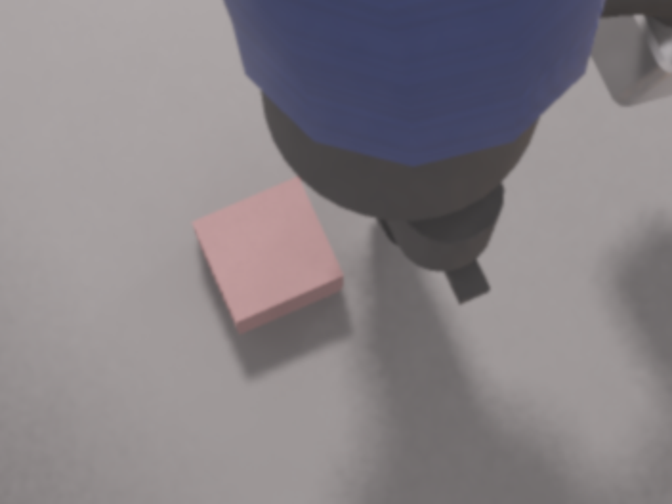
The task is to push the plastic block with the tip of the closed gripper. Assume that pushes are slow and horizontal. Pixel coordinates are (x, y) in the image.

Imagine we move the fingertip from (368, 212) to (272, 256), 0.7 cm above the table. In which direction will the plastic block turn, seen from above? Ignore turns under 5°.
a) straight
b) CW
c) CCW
a
